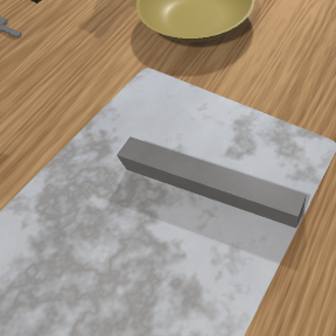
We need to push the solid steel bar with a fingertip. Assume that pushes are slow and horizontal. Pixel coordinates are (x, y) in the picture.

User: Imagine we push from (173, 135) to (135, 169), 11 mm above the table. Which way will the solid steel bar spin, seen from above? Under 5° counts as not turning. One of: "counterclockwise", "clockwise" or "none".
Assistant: counterclockwise
